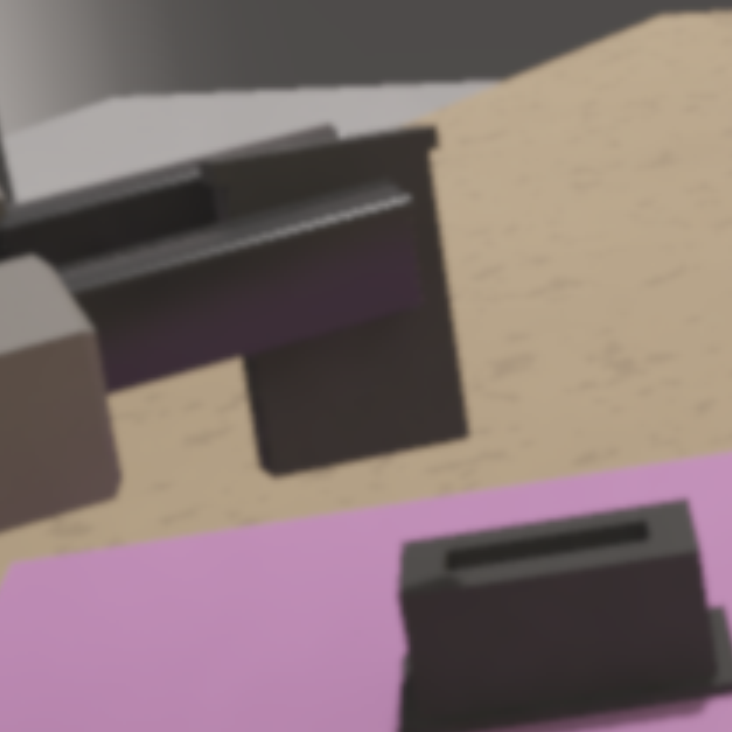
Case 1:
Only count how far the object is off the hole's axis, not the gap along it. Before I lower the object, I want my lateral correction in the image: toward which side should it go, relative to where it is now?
The right.
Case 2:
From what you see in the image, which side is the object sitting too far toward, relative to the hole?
The left
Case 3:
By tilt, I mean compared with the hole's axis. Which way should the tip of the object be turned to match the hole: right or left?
Right
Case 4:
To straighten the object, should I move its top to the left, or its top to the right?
Top to the left
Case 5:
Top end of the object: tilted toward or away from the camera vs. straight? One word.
away
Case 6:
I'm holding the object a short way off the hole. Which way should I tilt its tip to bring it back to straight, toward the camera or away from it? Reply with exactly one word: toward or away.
away
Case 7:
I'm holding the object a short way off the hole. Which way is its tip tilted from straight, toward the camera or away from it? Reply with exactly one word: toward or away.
toward
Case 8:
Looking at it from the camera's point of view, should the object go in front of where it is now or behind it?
behind
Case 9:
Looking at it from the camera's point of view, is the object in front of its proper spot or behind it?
front
